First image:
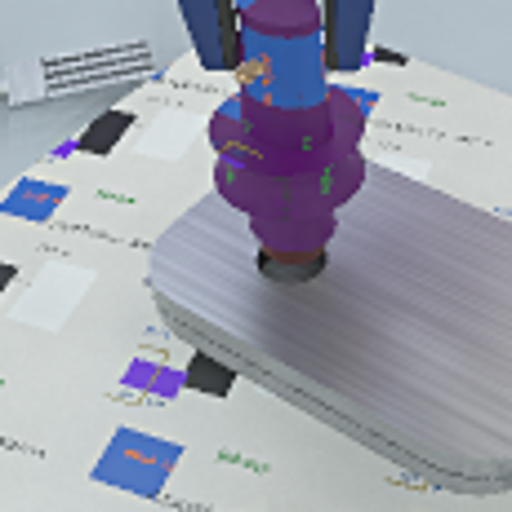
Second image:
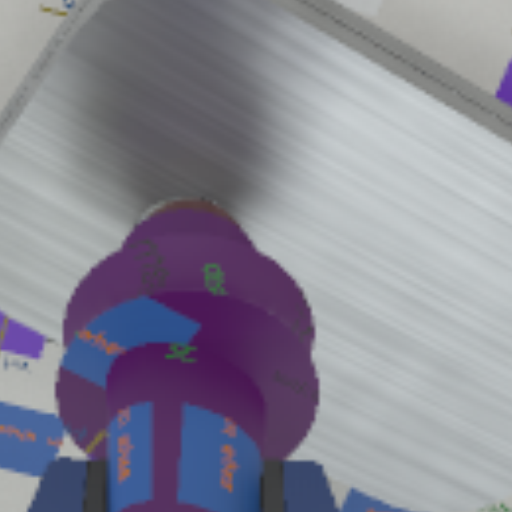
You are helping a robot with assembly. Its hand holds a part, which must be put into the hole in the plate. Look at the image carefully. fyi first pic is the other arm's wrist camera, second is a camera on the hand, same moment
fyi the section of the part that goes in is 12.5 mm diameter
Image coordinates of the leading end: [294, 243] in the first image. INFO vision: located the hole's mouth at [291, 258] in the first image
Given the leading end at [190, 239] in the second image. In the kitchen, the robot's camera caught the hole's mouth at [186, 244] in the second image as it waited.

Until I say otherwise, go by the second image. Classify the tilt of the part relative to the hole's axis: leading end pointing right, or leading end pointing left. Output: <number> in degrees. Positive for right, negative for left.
0
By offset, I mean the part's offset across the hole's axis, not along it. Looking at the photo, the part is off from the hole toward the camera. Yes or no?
Yes
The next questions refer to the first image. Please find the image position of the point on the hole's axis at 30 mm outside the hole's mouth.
[281, 131]
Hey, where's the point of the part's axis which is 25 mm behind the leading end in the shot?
[287, 139]
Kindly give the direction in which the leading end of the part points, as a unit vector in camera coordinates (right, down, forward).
[0.06, 0.73, 0.68]
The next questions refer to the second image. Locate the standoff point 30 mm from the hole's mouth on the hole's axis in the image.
[181, 411]
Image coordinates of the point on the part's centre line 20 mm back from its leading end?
[188, 347]
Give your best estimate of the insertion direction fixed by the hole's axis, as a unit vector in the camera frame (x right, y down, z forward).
[0.03, -0.44, 0.90]
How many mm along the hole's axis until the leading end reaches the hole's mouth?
1.9 mm
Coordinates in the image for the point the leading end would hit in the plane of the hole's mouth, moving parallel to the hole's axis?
[190, 230]
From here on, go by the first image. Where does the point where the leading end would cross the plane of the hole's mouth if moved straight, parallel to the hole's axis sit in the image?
[295, 251]
